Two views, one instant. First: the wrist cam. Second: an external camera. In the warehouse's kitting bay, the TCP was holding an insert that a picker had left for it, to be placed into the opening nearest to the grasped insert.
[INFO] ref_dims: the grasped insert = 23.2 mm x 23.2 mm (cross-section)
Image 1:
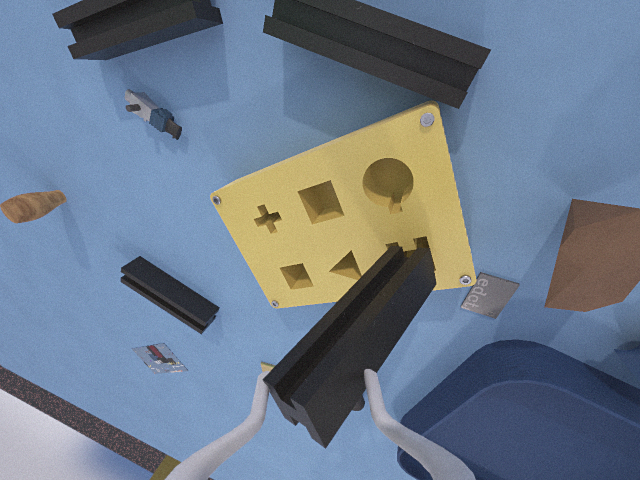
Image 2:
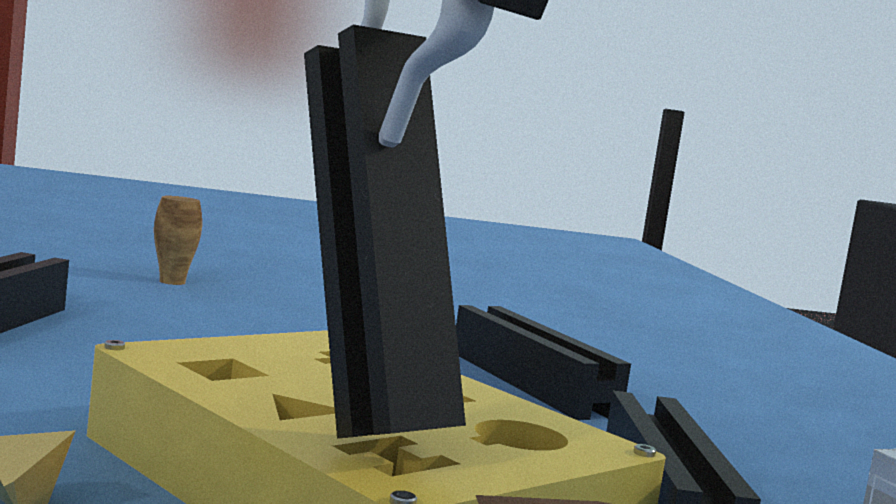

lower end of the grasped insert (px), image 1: (413, 264)
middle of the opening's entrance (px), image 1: (410, 257)
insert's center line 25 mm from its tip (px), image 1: (392, 290)
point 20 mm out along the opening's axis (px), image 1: (407, 276)
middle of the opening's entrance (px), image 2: (396, 454)
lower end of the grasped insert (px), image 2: (401, 432)
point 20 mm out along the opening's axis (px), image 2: (406, 378)
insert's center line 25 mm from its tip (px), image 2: (391, 333)
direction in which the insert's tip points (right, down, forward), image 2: [0.10, 0.98, -0.14]
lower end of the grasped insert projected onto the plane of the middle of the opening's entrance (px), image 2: (397, 457)
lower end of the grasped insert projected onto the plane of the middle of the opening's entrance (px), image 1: (414, 258)

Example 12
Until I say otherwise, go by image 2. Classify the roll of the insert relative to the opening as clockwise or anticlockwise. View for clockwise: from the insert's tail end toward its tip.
clockwise

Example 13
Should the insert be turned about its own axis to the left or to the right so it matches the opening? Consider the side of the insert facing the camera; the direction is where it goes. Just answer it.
right

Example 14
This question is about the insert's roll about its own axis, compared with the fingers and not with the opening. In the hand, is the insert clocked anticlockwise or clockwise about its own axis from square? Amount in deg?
23° anticlockwise

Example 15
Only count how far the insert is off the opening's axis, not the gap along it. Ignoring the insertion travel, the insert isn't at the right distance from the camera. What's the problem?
It's too close to the camera.

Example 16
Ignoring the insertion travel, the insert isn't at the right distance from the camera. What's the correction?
Move it farther from the camera.

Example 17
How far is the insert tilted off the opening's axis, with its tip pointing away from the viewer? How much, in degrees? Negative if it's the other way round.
-17

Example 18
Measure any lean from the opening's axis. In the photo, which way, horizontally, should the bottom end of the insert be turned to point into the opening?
Left

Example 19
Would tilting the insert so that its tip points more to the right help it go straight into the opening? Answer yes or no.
no

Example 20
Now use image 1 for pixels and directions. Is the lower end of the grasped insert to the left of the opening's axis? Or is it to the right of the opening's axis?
right

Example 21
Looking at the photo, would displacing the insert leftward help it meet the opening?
Yes
